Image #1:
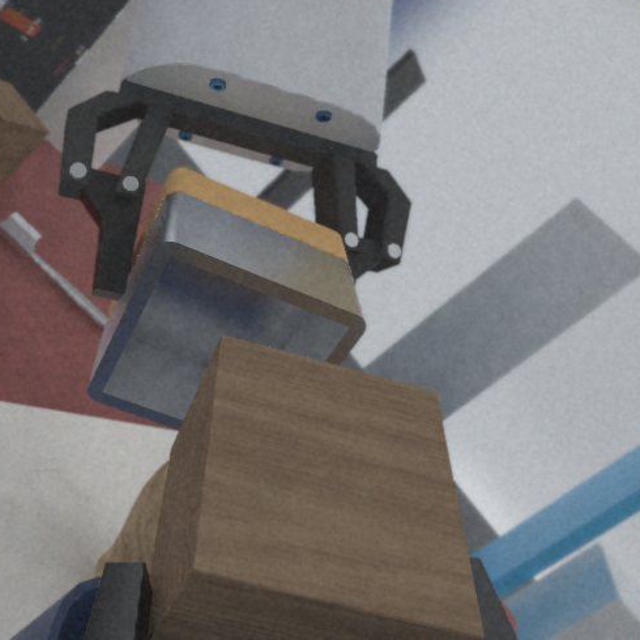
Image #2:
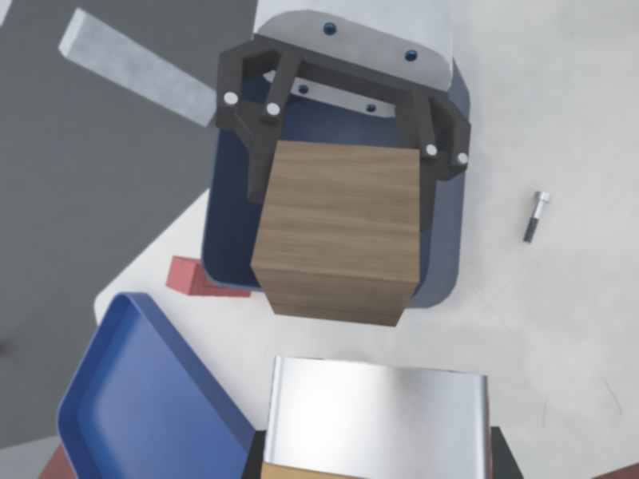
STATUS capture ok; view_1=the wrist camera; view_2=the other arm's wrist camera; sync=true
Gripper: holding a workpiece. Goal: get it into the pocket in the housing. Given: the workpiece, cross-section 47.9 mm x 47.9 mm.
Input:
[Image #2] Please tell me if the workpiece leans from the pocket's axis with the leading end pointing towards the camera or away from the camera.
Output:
towards

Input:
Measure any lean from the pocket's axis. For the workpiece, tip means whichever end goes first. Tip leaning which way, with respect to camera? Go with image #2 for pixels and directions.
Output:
Toward the camera.

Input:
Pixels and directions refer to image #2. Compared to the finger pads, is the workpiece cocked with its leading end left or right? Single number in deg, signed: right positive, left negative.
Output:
-5

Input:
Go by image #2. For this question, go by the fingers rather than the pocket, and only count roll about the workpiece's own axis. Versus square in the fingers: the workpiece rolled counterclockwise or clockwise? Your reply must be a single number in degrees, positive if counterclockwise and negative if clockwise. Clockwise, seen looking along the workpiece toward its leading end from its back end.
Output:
-21

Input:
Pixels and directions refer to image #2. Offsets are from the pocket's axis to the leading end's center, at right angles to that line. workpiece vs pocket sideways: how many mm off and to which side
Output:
17 mm, left

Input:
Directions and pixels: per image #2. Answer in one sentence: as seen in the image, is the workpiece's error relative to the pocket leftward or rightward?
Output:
Its error is leftward.

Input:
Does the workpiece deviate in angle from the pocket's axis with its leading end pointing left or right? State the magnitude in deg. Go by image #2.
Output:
1° left

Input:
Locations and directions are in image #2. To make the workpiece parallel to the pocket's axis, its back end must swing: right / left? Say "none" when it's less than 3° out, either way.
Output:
none

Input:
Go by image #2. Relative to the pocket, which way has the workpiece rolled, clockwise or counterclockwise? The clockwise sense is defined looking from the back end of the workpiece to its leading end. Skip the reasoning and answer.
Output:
counterclockwise

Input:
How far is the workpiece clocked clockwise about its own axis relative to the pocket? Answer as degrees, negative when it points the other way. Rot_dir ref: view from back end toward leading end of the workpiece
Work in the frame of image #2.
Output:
-9

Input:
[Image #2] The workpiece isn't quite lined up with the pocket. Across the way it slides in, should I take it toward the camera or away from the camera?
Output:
away

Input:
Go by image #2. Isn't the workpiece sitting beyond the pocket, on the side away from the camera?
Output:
No
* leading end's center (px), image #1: (291, 421)
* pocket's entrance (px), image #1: (220, 361)
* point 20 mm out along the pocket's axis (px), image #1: (219, 418)
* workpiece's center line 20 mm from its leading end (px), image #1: (290, 502)
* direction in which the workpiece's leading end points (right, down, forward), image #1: [0.12, -0.66, 0.74]
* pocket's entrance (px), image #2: (380, 364)
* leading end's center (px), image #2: (333, 301)
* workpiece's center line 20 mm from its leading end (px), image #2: (339, 248)
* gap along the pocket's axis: 19 mm
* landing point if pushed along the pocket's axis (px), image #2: (329, 360)
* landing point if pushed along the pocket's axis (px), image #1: (285, 367)

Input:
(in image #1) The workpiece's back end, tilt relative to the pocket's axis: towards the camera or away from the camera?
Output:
away

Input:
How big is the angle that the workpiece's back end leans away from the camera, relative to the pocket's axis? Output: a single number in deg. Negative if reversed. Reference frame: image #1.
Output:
+10
